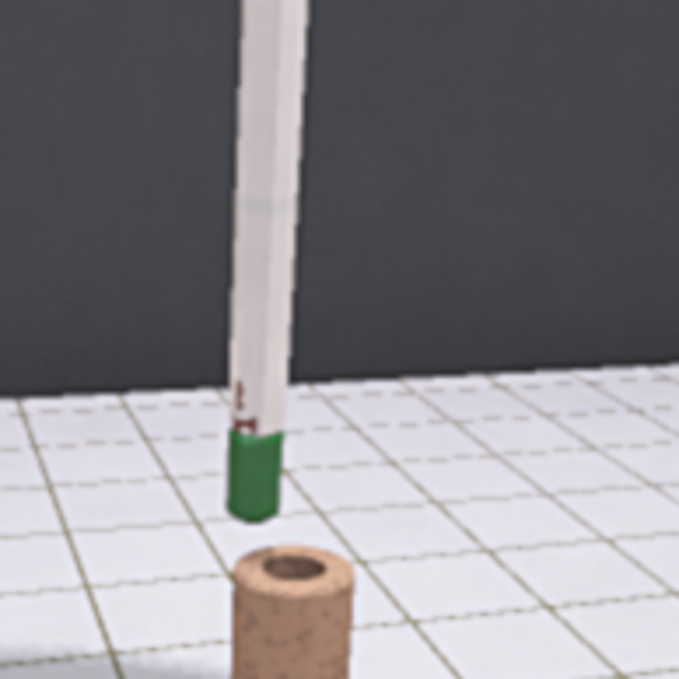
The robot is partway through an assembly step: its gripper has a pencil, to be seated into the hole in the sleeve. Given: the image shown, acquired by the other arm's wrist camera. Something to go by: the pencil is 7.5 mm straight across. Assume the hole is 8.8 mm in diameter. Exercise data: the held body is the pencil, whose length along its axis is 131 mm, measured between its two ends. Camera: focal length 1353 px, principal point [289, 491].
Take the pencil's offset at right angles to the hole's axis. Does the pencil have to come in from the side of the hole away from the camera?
Yes
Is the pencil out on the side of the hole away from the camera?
Yes
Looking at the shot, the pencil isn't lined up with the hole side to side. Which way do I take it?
Right
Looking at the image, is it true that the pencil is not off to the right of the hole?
Yes
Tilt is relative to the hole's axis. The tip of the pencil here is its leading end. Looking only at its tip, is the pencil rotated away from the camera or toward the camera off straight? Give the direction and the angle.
Away from the camera, 3.6°
